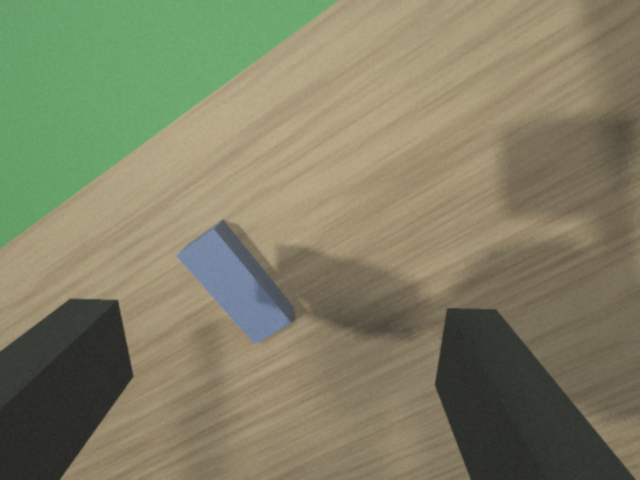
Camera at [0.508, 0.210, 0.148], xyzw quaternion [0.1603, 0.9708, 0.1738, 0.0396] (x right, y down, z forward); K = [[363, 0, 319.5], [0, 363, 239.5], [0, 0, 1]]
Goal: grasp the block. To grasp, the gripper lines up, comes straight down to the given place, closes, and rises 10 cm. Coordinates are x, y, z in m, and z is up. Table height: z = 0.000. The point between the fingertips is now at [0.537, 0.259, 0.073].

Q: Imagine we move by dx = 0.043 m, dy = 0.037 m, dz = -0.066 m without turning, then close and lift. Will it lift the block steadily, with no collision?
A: No

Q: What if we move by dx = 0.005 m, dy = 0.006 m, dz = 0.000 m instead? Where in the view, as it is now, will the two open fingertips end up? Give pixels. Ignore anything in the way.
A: [121, 361] and [426, 370]

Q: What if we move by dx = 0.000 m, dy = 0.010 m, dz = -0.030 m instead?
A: [188, 309] and [420, 315]
